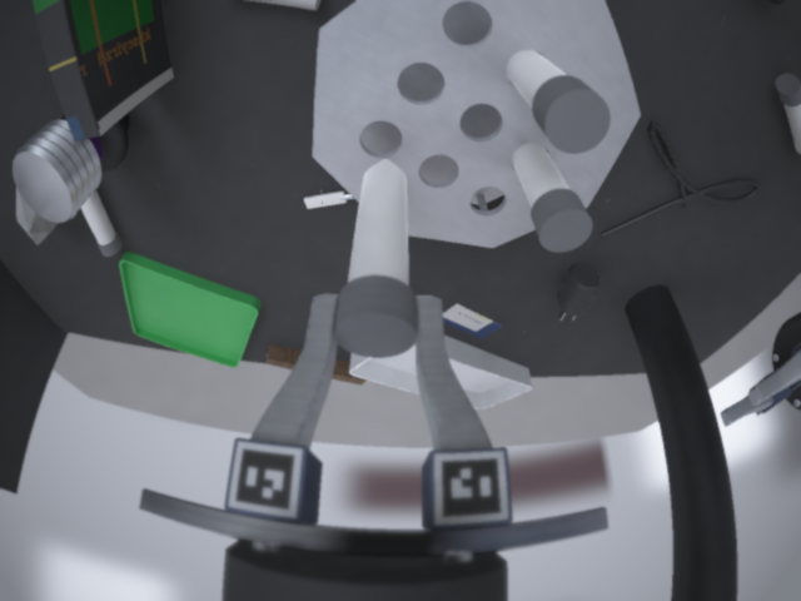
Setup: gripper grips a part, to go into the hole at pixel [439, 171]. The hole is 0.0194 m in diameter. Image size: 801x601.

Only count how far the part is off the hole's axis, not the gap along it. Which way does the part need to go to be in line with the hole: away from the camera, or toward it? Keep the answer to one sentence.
It needs to go away from the camera.
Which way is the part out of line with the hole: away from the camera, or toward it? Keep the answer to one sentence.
It is out of line toward the camera.
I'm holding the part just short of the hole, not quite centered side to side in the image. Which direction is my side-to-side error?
Leftward.
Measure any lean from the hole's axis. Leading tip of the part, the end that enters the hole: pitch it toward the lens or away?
Toward the lens
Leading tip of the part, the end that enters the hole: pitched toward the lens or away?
Away
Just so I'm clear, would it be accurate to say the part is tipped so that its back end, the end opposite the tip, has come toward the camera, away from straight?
Yes
